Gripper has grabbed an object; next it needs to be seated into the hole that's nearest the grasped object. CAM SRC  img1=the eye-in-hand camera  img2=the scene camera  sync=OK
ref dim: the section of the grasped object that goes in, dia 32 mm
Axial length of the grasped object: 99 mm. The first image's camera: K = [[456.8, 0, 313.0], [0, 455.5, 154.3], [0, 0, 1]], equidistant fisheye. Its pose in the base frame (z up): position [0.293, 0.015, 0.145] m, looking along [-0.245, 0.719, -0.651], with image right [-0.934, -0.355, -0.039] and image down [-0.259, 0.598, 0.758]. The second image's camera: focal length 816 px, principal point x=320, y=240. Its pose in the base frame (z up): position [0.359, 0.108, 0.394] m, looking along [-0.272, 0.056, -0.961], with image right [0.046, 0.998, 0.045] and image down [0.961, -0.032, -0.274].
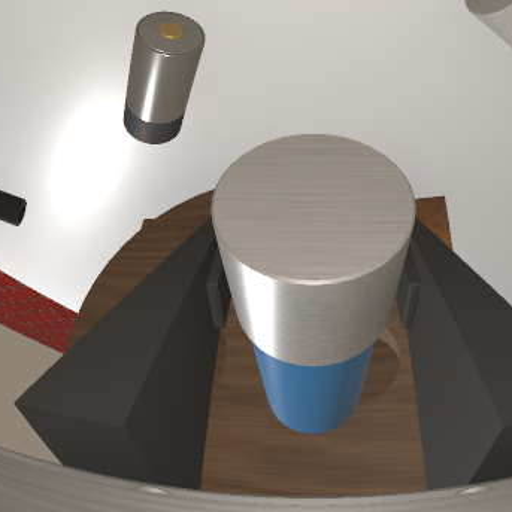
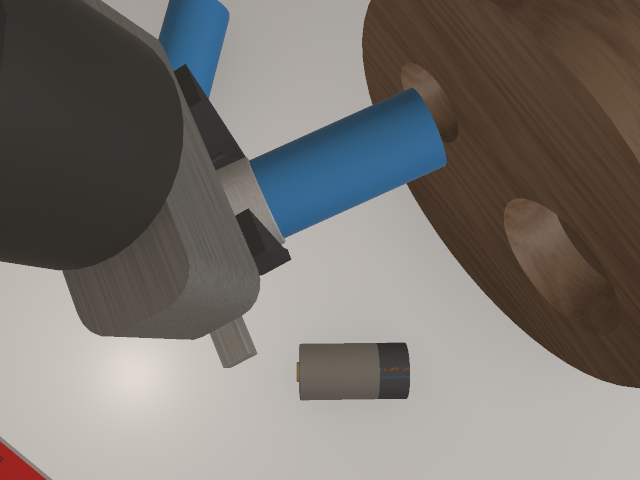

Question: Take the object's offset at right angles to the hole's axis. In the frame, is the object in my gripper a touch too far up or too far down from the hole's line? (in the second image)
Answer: down

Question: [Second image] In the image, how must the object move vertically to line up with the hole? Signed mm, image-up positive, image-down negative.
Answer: +7.5 mm

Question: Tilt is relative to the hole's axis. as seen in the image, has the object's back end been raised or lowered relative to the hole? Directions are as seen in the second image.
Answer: it's been raised.

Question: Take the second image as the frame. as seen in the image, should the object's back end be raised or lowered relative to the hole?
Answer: it should be lowered.
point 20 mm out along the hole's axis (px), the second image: x=388, y=129
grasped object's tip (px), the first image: x=313, y=390
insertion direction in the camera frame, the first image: [0.20, 0.64, 0.74]
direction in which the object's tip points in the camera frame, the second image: [0.91, -0.41, 0.01]
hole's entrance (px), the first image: x=351, y=359
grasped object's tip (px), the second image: x=427, y=127
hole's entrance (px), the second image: x=428, y=103
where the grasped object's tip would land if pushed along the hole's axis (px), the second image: x=454, y=110
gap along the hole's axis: 12.6 mm
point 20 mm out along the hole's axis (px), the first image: x=344, y=345

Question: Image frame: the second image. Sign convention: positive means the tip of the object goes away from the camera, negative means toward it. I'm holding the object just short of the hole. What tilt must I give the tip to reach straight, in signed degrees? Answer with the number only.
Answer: 11

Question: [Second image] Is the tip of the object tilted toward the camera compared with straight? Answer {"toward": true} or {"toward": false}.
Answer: {"toward": true}

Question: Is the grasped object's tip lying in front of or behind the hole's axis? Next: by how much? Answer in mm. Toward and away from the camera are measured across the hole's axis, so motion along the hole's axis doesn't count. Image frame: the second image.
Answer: 17.1 mm in front

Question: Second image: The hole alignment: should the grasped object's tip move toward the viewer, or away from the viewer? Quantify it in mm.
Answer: 17.1 mm away
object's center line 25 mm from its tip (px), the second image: x=367, y=154
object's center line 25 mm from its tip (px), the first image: x=313, y=364
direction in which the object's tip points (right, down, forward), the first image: [0.00, 0.75, 0.66]
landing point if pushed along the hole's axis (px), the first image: x=320, y=397
